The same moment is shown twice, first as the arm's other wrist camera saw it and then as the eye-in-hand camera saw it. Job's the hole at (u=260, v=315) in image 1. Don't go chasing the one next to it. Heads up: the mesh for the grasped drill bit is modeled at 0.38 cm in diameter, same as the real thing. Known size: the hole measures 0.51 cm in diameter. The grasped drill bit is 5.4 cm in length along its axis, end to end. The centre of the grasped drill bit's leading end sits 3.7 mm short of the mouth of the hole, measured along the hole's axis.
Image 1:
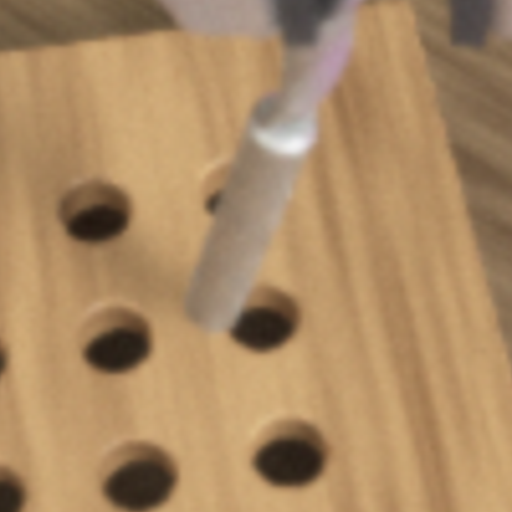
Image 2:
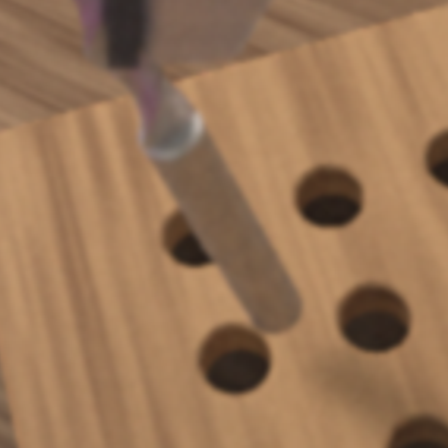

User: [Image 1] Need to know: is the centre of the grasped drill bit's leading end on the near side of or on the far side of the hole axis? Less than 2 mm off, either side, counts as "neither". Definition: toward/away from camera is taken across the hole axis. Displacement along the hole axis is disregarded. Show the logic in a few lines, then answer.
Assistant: Image 1: bottom at x=210, y=309, hole at x=260, y=315
Image 2: bottom at x=277, y=310, hole at x=235, y=358
Let g be the gap along the axis, d the offset away from image 1's camera, and s the offset to the right in image 1
s ≈ -3.3 mm
In image 1 it looks 0.4 mm out along the axis: 0.43 g + 0.9 d + 0.03 s = 0.4
In image 2 it looks 2.6 mm out along the axis: 0.42 g - 0.91 d + 0.05 s = 2.6
Solving: g = 3.8 mm, d = -1.3 mm
Answer: neither
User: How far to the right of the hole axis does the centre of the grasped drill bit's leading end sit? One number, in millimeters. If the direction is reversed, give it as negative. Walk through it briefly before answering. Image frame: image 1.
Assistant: Bottom at x=210, y=309, hole at x=260, y=315
Gap along the axis ≈ 3.7 mm
Pushed straight in, it lands at x=212, y=333
Its miss has a component of 49.3 px left
Scale that way ≈ 14.74 px/mm
Offset = 49.3 / 14.74 = 3.3 mm
Answer: -3.3
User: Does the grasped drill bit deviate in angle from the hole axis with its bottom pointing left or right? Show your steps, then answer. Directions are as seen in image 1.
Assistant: Bottom at x=210, y=309
30 mm back along its center line: x=306, y=63
If it were straight, that would be at x=197, y=53
The difference has a component of 108.5 px right
At about 19.31 px/mm, that's 108.5 / 19.31 = 5.6 mm
Its rear end leans asin(5.6 / 30) = 11° that way, so its bottom points left
Answer: left
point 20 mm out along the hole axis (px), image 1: x=260, y=166
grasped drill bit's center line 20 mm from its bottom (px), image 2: x=191, y=166
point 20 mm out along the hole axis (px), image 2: x=206, y=216
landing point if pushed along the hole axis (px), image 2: x=280, y=334
